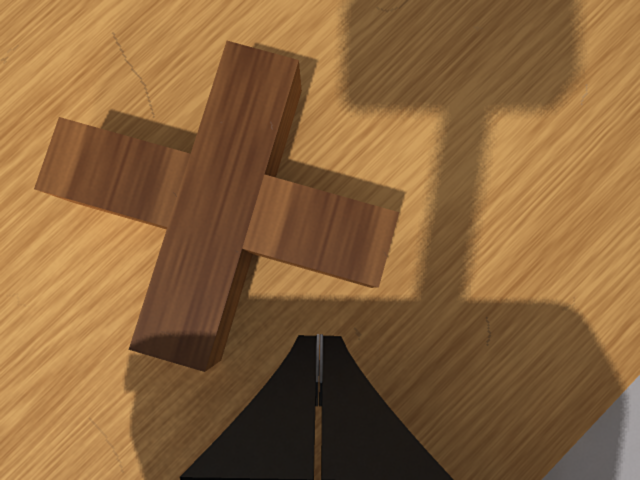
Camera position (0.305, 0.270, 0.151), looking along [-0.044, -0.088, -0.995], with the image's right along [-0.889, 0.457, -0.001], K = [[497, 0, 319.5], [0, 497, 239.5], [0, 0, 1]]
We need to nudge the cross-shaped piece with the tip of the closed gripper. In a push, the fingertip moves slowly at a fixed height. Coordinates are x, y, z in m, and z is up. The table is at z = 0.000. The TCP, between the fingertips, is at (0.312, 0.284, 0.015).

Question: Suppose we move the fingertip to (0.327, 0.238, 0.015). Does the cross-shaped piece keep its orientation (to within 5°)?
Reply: No

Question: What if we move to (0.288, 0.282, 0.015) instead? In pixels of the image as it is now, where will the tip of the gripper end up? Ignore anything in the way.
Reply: (396, 300)

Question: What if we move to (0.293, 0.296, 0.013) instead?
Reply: (404, 354)

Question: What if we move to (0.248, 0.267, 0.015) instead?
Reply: (498, 184)

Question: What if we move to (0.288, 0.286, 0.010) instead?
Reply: (398, 312)

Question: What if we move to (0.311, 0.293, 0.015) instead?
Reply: (339, 377)
